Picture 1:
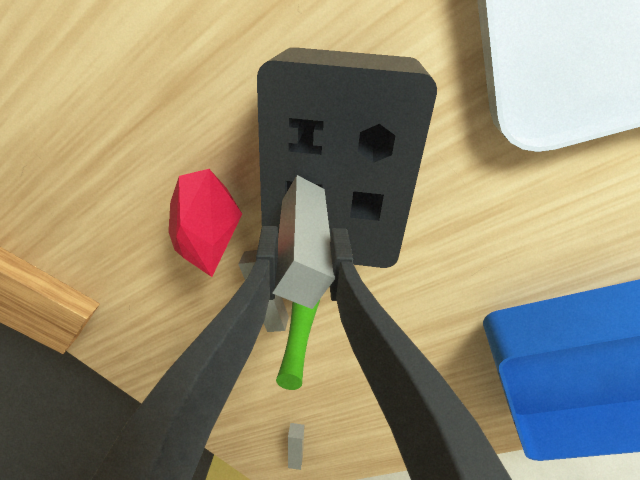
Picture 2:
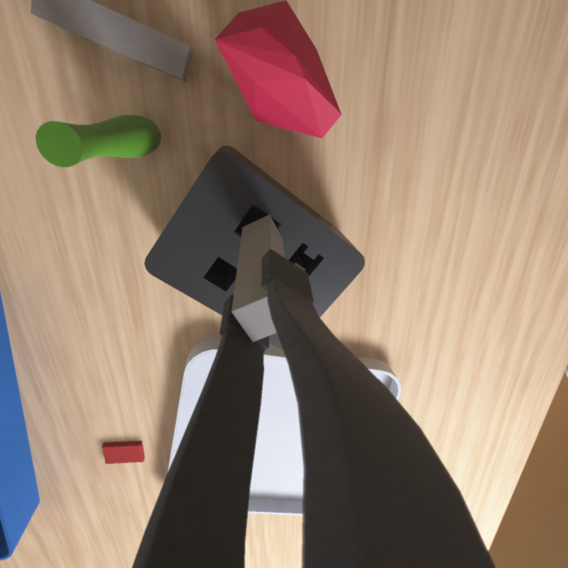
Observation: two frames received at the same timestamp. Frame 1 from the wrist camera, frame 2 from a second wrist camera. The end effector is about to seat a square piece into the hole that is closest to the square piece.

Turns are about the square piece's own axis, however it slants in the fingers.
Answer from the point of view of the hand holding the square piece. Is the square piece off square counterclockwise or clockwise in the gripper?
clockwise
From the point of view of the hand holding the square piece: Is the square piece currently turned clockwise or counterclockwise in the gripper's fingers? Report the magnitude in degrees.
clockwise, 26°
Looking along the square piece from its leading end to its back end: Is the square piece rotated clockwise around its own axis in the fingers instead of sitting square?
no
